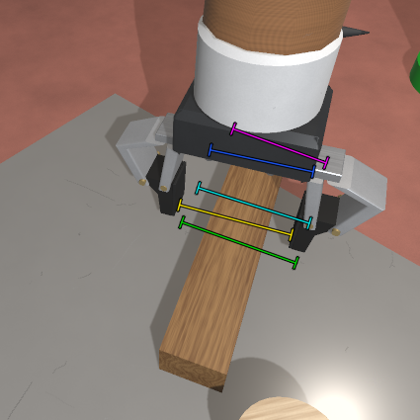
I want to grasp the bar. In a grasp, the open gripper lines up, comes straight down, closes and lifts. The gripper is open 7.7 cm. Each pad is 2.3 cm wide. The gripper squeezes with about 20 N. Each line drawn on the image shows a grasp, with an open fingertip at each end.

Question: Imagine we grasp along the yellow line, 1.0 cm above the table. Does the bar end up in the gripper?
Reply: Yes
